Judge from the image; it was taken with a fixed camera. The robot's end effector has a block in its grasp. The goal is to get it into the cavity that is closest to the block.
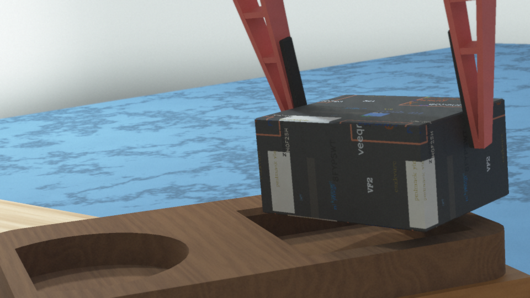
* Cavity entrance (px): (347, 219)
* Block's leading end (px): (385, 204)
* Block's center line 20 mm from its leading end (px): (380, 140)
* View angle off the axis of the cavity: 76.1 degrees
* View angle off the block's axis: 76.3 degrees
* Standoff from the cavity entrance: 6.0 mm
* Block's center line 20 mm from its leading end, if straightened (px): (382, 140)
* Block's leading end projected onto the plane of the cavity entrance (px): (386, 222)
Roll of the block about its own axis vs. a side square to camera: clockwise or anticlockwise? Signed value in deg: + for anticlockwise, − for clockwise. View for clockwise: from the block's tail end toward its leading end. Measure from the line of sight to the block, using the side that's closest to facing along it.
-35.6
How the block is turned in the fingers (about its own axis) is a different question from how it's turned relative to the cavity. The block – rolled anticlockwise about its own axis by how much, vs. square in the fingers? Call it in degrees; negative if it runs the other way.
-0.4
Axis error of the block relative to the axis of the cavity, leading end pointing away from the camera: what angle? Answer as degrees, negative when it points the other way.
0.4
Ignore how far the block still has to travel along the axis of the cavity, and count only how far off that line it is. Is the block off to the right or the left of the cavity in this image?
The right
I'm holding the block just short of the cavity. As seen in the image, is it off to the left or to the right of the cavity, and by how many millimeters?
To the right, 12.1 mm
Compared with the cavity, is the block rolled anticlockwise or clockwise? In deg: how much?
29.7 degrees anticlockwise
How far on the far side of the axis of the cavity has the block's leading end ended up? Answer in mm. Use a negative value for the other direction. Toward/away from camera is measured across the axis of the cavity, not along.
-6.6
